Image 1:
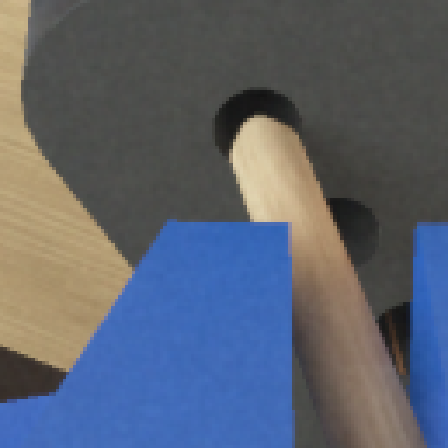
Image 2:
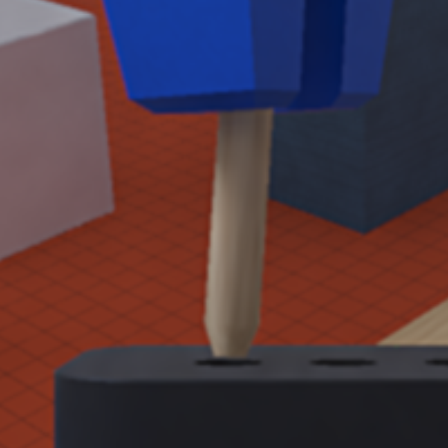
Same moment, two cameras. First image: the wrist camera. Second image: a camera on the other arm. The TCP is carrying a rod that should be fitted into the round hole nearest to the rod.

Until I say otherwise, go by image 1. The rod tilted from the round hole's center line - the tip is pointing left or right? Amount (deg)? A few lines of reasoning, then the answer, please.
Tip at x=259, y=134
30 mm back along its center line: x=351, y=379
If it were straight, that would be at x=294, y=381
The difference has a component of 57.6 px right
At about 18.24 px/mm, that's 57.6 / 18.24 = 3.2 mm
Its tail end leans asin(3.2 / 30) = 6° that way, so its tip points left
Final answer: Left, 6 deg
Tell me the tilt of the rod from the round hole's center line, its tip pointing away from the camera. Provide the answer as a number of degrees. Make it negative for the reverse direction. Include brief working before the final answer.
Tip at x=259, y=134
30 mm back along its center line: x=351, y=379
If it were straight, that would be at x=294, y=381
The difference has a component of 8.7 px away from the camera
At about 15.42 px/mm, that's 8.7 / 15.42 = 0.6 mm
Its tail end leans asin(0.6 / 30) = 1° that way, so its tip points towards the camera
Final answer: -1
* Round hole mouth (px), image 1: x=257, y=128
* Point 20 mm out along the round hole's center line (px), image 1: x=278, y=279
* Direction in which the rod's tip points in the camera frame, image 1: [-0.18, -0.38, 0.91]
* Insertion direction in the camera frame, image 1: [-0.07, -0.38, 0.92]
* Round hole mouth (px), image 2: x=227, y=362
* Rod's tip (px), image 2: x=230, y=356
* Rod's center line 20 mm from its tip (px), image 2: x=244, y=135
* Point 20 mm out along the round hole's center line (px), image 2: x=227, y=138
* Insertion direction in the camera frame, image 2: [0.00, 1.00, 0.01]
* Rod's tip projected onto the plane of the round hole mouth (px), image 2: x=230, y=362
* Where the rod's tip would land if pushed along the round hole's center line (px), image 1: x=258, y=130
